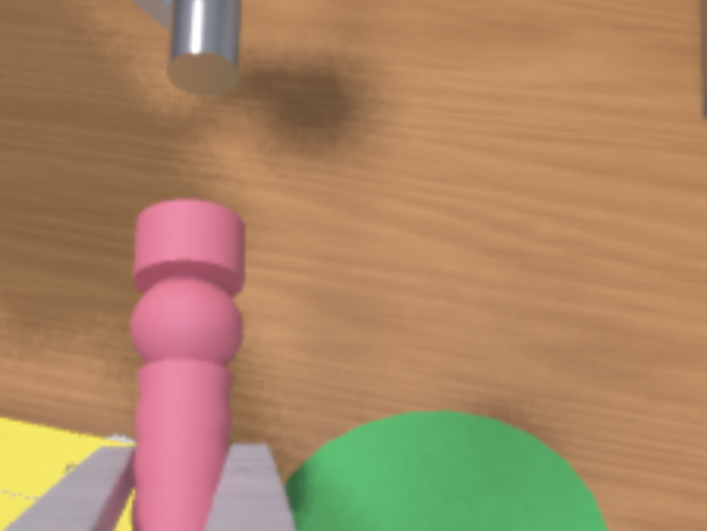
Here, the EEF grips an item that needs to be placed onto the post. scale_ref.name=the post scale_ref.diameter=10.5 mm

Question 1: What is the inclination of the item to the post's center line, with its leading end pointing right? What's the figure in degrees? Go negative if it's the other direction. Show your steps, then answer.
Leading end at (191, 223)
30 mm back along its center line: (183, 429)
If it were straight, that would be at (179, 422)
The difference has a component of 4.2 px right
At about 7.79 px/mm, that's 4.2 / 7.79 = 0.5 mm
Its tail end leans asin(0.5 / 30) = 1° that way, so its leading end points left
Answer: -1
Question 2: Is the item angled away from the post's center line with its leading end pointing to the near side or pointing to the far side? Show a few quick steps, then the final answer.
Leading end at (191, 223)
30 mm back along its center line: (183, 429)
If it were straight, that would be at (179, 422)
The difference has a component of 7.4 px to the far side
At about 3.0 px/mm, that's 7.4 / 3.0 = 2.5 mm
Its tail end leans asin(2.5 / 30) = 5° that way, so its leading end points to the near side
Answer: near side
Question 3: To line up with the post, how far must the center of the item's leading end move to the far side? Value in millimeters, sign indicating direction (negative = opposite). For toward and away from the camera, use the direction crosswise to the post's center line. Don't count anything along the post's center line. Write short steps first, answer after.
Leading end at (191, 223), post at (203, 74)
Gap along the axis ≈ 26.0 mm
Pushed straight on, it lands at (200, 72)
Its miss has a component of 2.0 px to the near side
Scale that way ≈ 4.2 px/mm
Offset = 2.0 / 4.2 = 0.5 mm
Answer: 0.5
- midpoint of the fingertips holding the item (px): (185, 460)
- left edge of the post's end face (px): (166, 71)
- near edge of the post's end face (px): (204, 51)
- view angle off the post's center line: 53°
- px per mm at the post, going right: 6.9
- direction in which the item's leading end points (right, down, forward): [-0.02, -0.93, 0.36]
